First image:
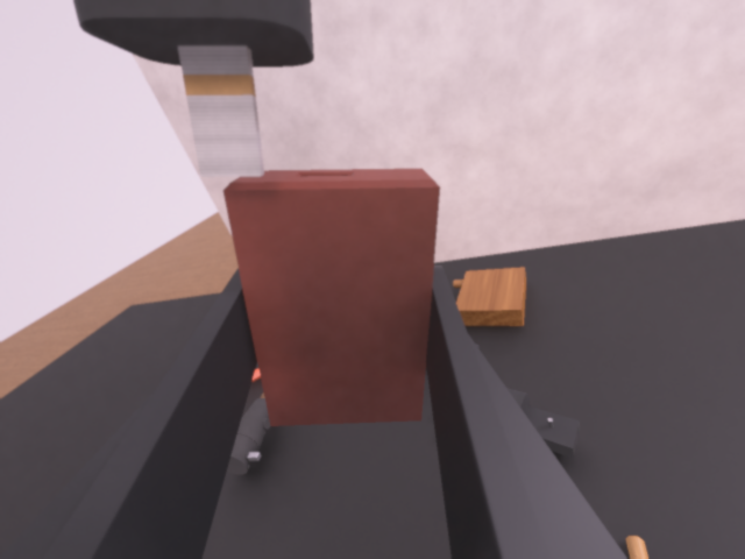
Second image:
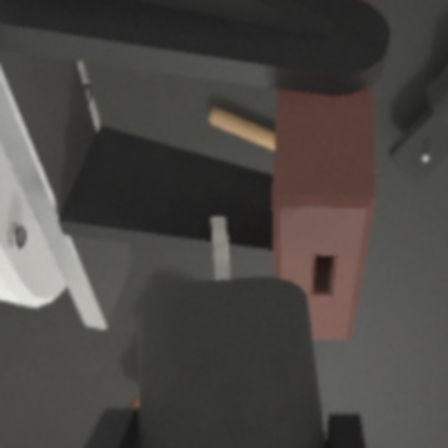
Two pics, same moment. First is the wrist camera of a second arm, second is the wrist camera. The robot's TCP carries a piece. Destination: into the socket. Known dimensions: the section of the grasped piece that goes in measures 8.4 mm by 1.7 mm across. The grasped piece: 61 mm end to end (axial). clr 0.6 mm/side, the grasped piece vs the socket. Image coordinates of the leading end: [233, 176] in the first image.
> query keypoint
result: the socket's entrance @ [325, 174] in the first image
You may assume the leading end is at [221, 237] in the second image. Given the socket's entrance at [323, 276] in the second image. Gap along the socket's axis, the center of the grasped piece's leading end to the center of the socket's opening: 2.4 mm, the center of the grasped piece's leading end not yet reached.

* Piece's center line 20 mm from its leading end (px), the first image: [208, 3]
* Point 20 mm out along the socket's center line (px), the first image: [316, 42]
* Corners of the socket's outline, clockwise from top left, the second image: [315, 256], [334, 257], [330, 294], [313, 294]
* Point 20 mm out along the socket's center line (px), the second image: [322, 392]
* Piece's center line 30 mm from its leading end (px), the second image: [235, 439]
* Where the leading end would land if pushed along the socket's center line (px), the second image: [222, 223]
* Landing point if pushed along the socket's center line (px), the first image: [236, 193]
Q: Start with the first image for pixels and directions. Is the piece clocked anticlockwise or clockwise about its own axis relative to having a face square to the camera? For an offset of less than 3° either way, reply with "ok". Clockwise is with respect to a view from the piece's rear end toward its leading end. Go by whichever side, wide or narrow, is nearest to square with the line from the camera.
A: Clockwise
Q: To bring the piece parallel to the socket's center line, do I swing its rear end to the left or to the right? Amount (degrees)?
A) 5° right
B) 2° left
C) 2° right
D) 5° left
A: B
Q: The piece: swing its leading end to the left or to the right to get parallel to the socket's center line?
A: Right
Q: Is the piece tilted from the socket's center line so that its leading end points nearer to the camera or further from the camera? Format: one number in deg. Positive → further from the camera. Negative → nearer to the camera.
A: -7
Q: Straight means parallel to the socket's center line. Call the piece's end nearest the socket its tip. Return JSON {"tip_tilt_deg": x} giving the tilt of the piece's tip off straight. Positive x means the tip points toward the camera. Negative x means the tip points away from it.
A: {"tip_tilt_deg": 7}
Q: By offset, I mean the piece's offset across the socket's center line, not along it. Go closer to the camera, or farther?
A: Farther.
